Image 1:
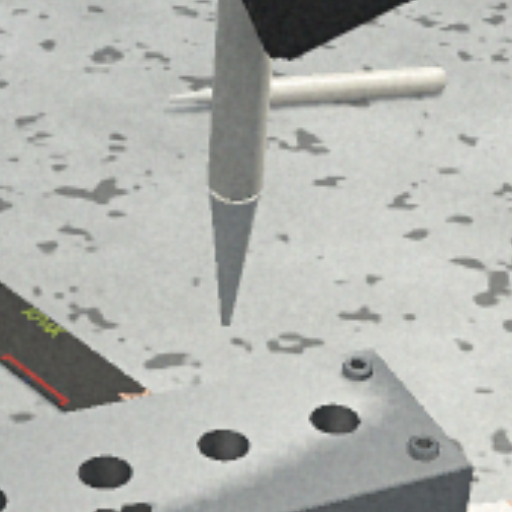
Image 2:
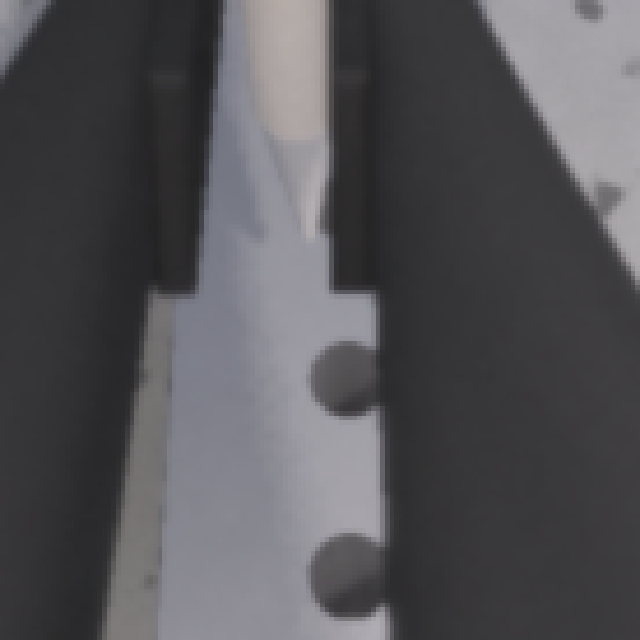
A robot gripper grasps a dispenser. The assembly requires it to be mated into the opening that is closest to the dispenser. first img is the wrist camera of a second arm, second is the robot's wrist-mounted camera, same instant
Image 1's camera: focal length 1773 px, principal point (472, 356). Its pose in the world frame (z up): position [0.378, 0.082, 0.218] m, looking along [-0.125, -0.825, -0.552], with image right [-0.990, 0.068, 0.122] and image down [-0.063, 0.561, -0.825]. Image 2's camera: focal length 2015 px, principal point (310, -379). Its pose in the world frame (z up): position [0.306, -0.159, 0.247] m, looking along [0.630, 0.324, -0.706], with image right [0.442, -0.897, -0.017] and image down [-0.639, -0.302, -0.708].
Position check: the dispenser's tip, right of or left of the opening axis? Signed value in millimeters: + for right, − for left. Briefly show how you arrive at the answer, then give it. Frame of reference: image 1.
Tip at (225, 323), opening at (223, 445)
Gap along the axis ≈ 23.3 mm
Pushed straight in, it lands at (218, 462)
Its miss has a component of 4.5 px left
Scale that way ≈ 7.12 px/mm
Offset = 4.5 / 7.12 = 0.6 mm
Final answer: -0.6
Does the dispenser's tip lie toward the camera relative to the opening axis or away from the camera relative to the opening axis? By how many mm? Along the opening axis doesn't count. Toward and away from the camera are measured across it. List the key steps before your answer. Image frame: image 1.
Image 1: tip at (225, 323), opening at (223, 445)
Image 2: tip at (308, 233), opening at (348, 379)
Let g be the gap along the axis, d the offset away from image 1's camera, and s the offset to the right in image 1
s ≈ -0.6 mm
In image 1 it looks 16.1 mm out along the axis: 0.8 g + 0.6 d = 16.1
In image 2 it looks -3.4 mm across the axis (right is positive): 0.91 d - 0.42 s = -3.4
Solving: g = 23.1 mm, d = -4.0 mm
Final answer: toward, 4.0 mm
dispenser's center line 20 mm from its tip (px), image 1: (234, 193)
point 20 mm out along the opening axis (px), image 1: (230, 327)
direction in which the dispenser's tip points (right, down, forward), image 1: [-0.14, 0.81, 0.57]
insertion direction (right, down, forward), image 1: [-0.12, 0.83, 0.55]
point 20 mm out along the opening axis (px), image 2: (347, 276)
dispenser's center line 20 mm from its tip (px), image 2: (296, 108)
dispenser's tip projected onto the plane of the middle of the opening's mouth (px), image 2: (312, 355)
